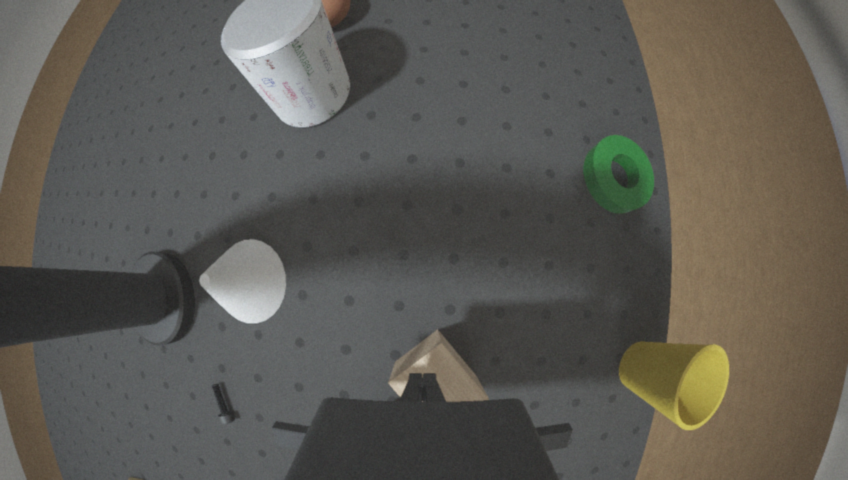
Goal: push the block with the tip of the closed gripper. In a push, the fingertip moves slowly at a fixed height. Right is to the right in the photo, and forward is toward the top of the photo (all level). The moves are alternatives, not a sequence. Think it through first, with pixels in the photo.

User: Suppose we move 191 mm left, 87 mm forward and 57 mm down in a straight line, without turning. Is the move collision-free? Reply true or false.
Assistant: Path of the gripper's tip: (422, 381) to (202, 238)
Height above the table: 73 mm to 15 mm
After 139 mm, a finger hits the plastic cone at (245, 283).
Answer: false

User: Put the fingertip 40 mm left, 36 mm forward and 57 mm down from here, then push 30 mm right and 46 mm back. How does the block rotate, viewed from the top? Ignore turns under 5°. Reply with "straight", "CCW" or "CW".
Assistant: Center of mass: (437, 379)
Path: (367, 308) to (408, 369)
Looking along the push, its line passes 15 mm right of the center of mass.
Pushing on the right turns it counterclockwise.
Answer: CCW

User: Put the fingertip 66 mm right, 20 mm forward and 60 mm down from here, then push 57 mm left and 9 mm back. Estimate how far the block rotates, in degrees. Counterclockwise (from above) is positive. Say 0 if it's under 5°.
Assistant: Center of mass: (437, 379)
Path: (510, 327) to (434, 341)
Looking along the push, its line passes 25 mm right of the center of mass.
Pushing on the right turns it counterclockwise.
Answer: 39

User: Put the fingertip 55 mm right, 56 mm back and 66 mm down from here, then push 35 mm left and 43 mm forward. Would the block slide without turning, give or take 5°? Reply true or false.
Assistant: Center of mass: (437, 379)
Path: (491, 417) to (449, 369)
Looking along the push, its line passes 9 mm right of the center of mass.
Pushing on the right turns it counterclockwise.
Answer: false
